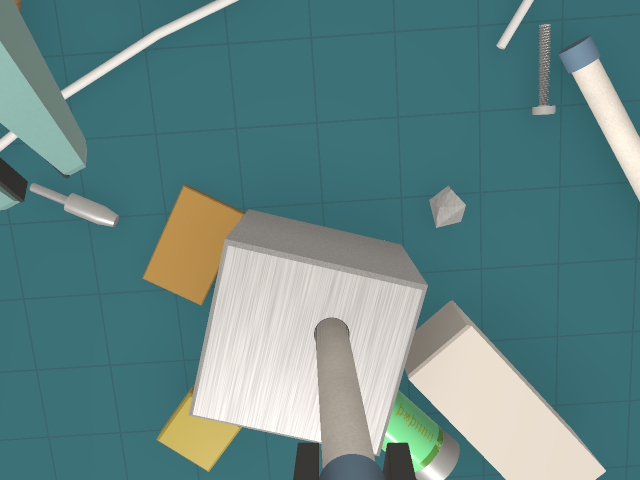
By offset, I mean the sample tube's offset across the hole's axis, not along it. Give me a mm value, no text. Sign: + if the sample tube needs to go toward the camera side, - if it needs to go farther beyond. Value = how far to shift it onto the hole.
-0.9
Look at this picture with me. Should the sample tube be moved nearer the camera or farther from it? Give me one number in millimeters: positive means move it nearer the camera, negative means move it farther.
-0.9 mm
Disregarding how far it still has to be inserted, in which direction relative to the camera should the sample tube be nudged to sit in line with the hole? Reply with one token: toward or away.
away
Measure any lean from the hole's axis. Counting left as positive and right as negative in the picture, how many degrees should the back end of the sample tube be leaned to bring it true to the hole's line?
2°
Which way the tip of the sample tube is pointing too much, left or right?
It points too much to the left.
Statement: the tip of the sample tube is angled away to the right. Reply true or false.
false
